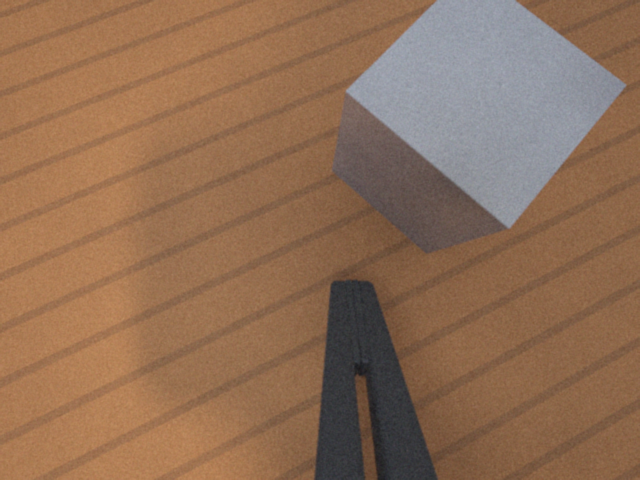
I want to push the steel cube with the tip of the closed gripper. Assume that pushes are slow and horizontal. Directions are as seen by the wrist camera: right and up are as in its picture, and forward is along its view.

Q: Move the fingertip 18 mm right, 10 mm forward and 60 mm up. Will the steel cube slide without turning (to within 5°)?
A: No.

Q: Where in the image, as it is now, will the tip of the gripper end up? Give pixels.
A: (395, 123)

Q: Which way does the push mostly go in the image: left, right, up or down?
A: up

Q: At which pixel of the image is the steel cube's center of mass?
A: (444, 138)

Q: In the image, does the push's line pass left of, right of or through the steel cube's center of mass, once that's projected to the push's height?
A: Left of it

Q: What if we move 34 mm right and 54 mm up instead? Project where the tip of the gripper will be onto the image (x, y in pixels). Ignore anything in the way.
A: (449, 129)

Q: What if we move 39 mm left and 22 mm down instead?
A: (237, 350)

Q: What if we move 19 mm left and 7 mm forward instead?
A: (297, 284)

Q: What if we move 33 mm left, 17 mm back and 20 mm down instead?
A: (240, 368)
